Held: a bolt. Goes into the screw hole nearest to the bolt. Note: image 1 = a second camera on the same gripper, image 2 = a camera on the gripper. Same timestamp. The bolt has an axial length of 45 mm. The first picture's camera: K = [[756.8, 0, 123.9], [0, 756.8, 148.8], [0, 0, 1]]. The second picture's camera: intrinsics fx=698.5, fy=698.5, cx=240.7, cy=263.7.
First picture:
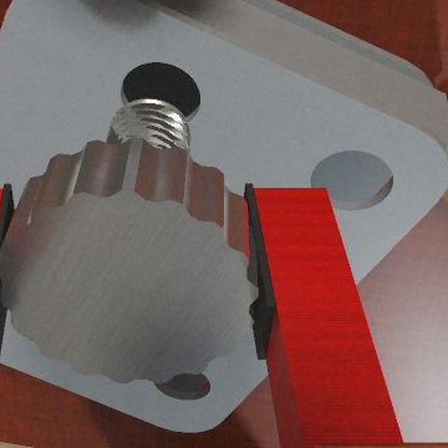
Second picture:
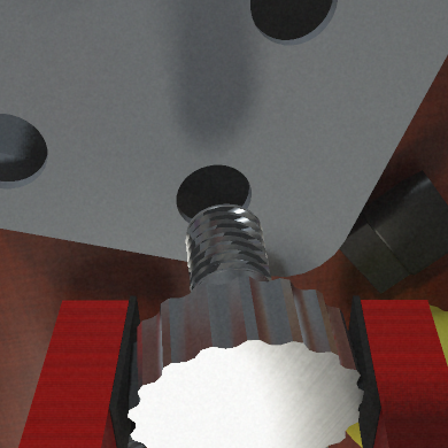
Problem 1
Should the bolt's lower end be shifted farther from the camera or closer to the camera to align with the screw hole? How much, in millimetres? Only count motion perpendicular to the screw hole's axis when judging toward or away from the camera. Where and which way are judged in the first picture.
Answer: 0.2 mm farther
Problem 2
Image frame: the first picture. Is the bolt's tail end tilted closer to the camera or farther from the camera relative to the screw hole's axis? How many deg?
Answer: 6 degrees closer
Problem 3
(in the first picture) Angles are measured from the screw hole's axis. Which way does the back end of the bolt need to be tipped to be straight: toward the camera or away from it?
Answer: The back end needs to be tipped away from the camera.
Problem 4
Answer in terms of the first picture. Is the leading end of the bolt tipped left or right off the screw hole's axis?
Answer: Left
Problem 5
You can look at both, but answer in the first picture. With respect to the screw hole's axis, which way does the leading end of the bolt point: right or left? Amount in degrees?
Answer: 4 degrees left
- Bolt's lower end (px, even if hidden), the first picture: [150, 131]
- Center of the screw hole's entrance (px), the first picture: [160, 96]
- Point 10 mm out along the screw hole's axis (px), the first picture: [151, 125]
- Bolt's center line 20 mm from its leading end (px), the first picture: [140, 193]
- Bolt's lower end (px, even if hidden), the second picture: [223, 231]
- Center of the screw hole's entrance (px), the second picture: [214, 198]
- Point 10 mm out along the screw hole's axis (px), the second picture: [222, 224]
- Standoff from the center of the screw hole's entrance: 12.2 mm
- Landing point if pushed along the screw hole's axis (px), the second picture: [213, 199]
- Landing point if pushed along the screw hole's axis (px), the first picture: [160, 96]
